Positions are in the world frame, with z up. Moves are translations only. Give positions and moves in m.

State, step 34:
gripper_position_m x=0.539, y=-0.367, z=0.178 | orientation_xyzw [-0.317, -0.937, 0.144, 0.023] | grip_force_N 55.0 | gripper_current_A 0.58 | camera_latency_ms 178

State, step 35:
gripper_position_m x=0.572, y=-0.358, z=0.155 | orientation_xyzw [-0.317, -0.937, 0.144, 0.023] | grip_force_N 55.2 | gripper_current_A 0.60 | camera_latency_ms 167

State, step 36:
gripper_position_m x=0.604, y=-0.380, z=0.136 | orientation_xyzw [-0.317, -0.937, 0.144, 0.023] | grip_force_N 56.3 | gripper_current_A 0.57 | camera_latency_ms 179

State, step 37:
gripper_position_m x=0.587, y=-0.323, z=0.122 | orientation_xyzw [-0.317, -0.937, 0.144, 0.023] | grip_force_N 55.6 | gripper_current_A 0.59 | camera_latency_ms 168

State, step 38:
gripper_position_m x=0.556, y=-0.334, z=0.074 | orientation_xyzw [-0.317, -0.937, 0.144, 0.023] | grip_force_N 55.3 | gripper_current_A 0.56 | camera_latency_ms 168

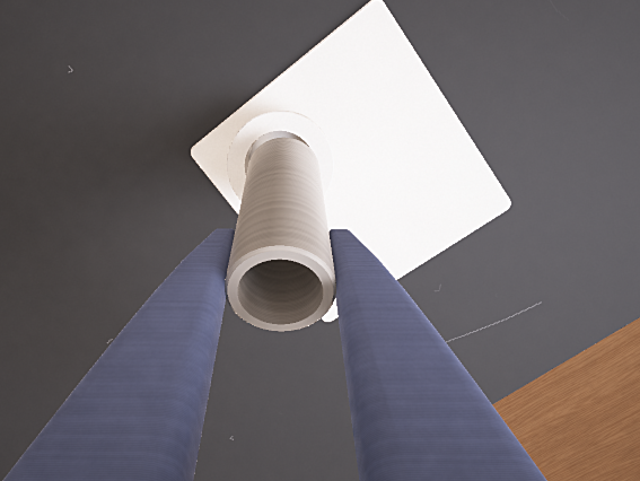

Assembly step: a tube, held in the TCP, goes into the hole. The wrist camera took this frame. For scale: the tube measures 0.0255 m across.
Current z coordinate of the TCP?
0.074 m

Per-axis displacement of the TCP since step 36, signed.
x=-0.048, y=0.046, z=-0.062
